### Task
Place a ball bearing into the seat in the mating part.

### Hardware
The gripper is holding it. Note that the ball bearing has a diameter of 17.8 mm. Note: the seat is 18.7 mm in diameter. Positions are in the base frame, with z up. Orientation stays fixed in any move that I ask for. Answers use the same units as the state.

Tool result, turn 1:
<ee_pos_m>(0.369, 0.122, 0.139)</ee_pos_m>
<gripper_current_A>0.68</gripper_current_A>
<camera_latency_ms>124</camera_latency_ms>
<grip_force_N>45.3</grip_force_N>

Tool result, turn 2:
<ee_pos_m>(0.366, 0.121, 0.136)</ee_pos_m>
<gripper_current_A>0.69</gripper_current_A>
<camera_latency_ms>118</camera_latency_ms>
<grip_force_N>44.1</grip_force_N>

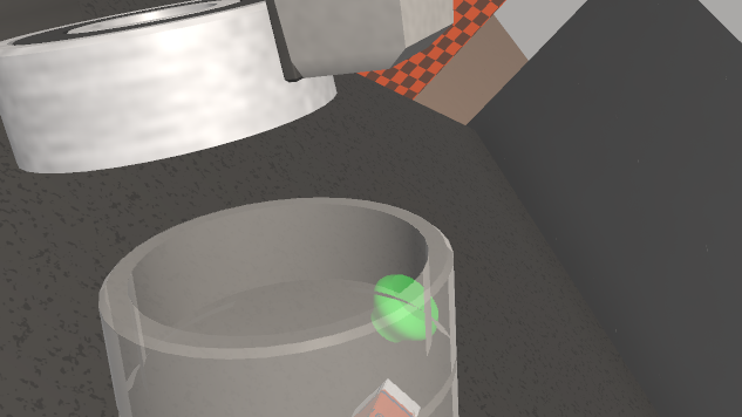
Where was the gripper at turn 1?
(0.369, 0.122, 0.139)
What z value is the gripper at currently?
0.136
